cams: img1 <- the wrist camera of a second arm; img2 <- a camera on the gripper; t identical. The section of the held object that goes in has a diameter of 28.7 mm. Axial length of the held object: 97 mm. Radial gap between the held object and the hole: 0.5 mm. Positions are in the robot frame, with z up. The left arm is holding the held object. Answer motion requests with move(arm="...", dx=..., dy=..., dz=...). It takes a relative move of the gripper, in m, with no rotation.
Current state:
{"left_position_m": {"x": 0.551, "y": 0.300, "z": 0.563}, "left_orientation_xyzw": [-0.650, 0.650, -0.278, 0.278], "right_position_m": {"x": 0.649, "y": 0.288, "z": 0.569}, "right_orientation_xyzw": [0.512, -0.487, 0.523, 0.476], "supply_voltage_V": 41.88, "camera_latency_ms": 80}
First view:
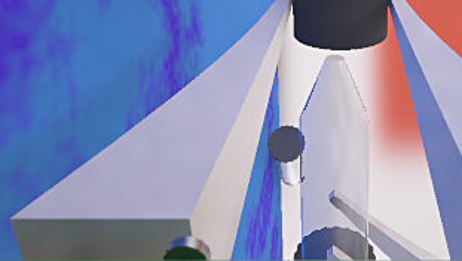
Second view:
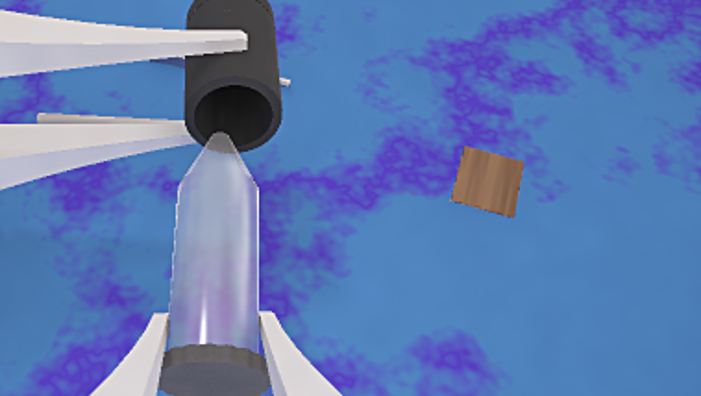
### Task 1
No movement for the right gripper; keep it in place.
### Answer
move(arm="right", dx=0.000, dy=0.000, dz=0.000)
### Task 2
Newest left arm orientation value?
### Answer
[-0.650, 0.650, -0.278, 0.278]
